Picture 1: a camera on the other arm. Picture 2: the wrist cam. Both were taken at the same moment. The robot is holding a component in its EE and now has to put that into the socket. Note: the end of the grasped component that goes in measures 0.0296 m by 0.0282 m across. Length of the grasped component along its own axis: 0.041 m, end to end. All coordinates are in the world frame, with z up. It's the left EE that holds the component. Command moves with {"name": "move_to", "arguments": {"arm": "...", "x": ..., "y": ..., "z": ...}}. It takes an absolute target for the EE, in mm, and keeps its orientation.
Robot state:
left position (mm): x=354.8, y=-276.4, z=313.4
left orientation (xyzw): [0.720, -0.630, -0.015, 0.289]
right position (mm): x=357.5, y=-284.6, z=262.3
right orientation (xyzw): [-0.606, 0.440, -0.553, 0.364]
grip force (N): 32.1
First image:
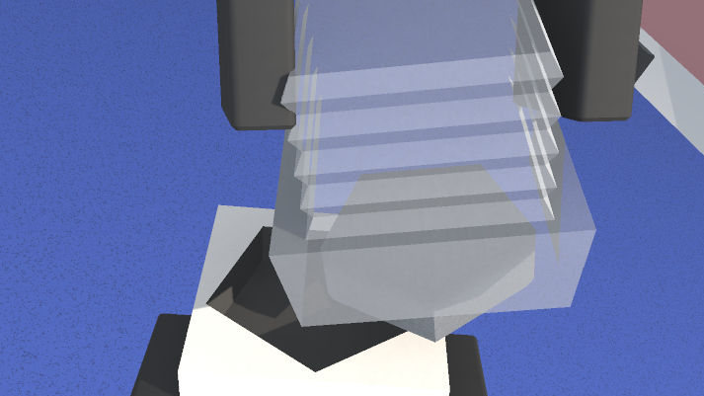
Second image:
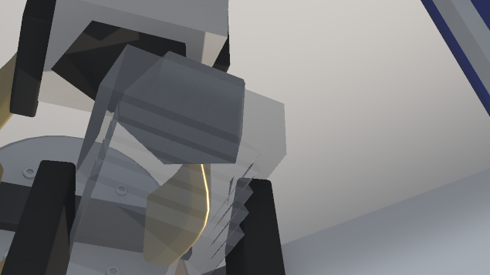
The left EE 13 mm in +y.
{"name": "move_to", "arguments": {"arm": "left", "x": 354.8, "y": -263.4, "z": 313.4}}

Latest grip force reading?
32.1 N
